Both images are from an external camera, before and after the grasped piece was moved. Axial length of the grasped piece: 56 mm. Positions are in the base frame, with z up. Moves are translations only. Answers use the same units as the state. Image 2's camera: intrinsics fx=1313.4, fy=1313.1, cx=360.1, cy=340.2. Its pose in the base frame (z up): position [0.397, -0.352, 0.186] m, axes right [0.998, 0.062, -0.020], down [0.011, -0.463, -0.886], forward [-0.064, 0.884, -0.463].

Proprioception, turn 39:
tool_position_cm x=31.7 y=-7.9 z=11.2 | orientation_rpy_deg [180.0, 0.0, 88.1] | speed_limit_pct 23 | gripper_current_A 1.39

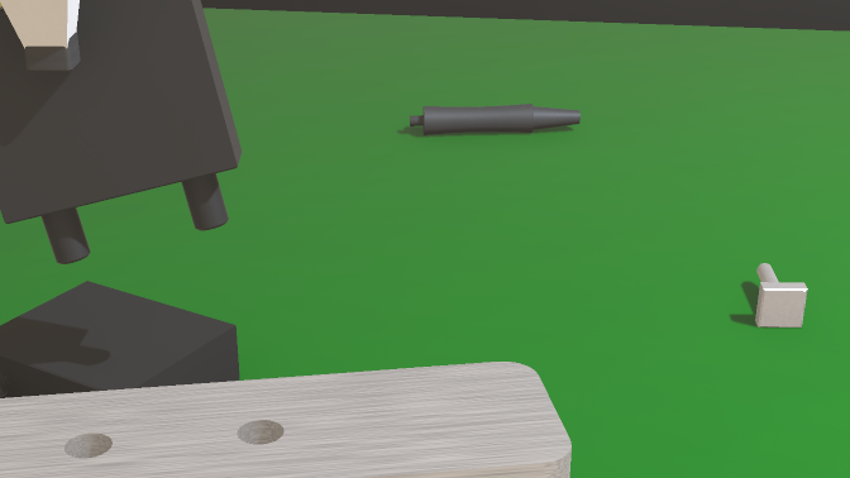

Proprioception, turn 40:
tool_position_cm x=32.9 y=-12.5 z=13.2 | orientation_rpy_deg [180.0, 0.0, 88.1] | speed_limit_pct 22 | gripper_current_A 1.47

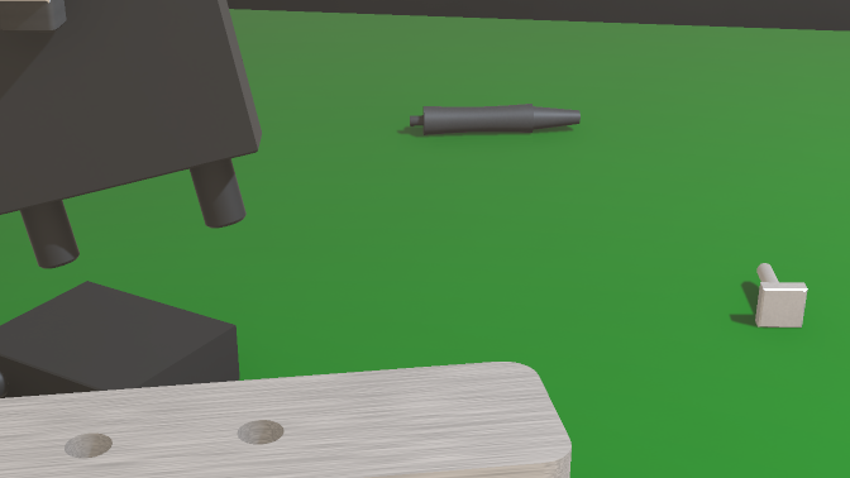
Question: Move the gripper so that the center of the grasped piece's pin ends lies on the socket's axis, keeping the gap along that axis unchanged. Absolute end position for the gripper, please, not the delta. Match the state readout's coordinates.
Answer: x=33.5 y=-13.9 z=13.2
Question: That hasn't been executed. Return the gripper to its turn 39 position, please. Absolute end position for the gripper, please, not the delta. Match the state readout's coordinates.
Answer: x=31.7 y=-7.9 z=11.2
